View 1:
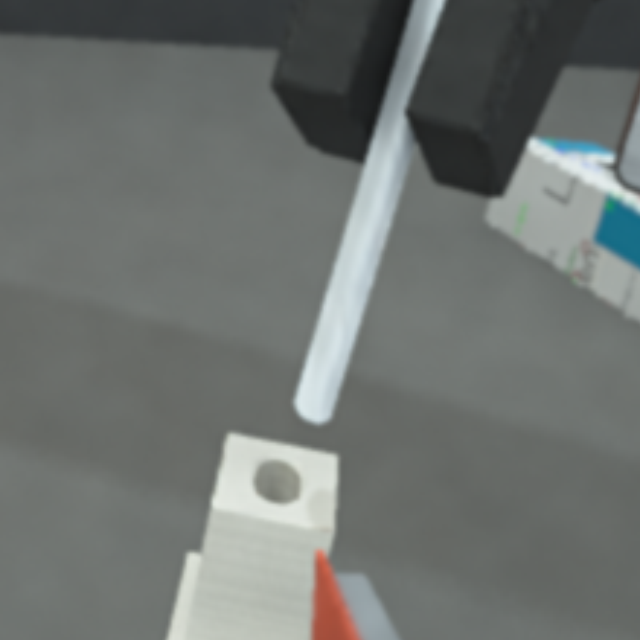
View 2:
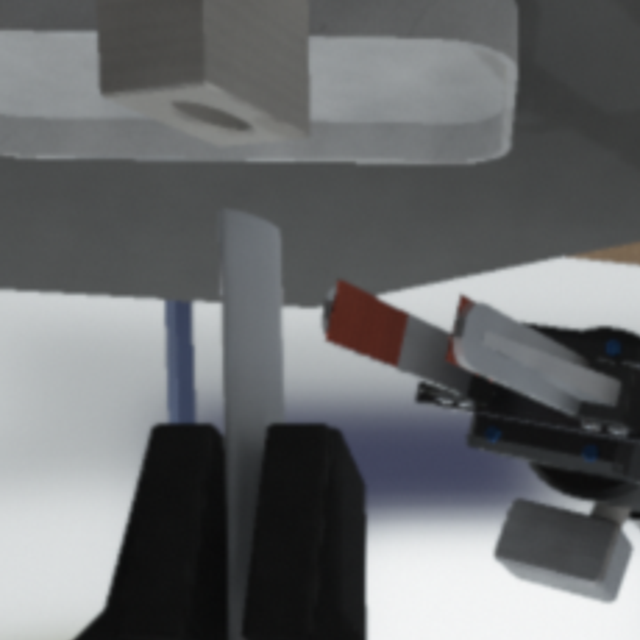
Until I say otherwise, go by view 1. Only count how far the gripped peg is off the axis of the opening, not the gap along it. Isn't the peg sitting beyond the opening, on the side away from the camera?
No

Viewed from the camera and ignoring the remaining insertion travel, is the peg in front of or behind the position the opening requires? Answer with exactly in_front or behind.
in_front

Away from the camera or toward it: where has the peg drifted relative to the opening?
Toward it

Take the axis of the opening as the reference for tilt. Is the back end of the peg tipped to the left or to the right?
right

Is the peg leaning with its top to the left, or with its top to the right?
Top to the right

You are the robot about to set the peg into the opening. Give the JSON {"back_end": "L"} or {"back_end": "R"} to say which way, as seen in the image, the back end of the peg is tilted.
{"back_end": "R"}

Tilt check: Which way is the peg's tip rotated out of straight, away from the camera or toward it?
The tip is rotated 5° toward the camera.

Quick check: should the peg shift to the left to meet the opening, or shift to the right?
It should shift to the left.

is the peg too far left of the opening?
no
